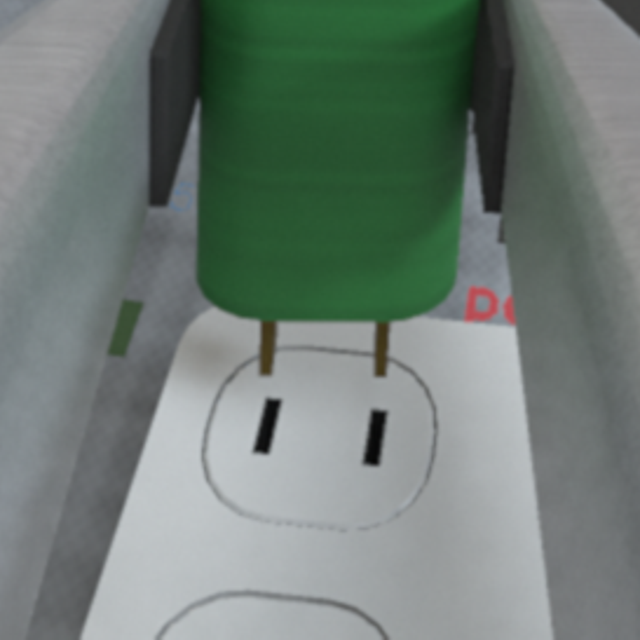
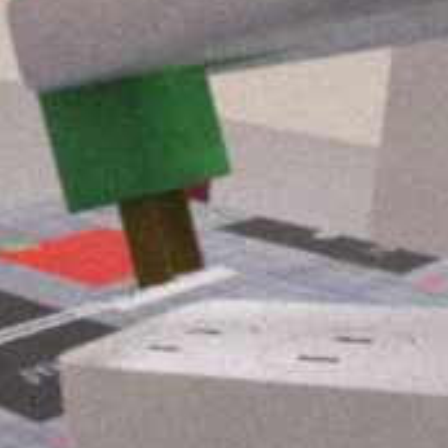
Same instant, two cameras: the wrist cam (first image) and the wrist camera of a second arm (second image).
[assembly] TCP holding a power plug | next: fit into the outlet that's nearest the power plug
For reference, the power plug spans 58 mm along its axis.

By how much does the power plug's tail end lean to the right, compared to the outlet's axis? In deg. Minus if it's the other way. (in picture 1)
2
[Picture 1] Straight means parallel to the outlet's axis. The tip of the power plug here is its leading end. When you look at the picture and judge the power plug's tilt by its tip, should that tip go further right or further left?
The tip should go further right.
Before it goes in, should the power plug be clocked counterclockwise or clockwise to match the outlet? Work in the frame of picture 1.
clockwise
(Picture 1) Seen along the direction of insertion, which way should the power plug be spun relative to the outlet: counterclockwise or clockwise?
It should be spun clockwise.
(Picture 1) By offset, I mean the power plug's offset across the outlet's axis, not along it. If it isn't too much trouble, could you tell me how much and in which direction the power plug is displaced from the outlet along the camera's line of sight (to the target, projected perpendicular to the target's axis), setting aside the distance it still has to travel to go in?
1.5 mm away from the camera
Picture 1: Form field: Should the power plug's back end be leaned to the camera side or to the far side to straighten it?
The back end should be leaned 11° to the camera side.
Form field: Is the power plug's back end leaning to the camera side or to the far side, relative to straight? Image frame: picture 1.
The back end leans 11° to the far side.
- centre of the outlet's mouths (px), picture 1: (321, 431)
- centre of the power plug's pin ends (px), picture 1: (324, 358)
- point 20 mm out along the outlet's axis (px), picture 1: (322, 313)
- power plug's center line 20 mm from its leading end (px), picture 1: (331, 206)
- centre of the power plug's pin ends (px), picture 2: (173, 279)
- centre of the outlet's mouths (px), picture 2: (185, 339)
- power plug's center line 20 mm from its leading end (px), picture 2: (144, 167)
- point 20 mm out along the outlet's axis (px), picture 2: (175, 226)
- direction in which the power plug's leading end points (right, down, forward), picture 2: [0.25, 0.97, 0.04]
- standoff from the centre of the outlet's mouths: 1.07 cm
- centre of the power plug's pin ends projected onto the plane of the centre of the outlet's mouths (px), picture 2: (178, 339)
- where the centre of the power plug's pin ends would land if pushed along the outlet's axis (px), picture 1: (323, 419)
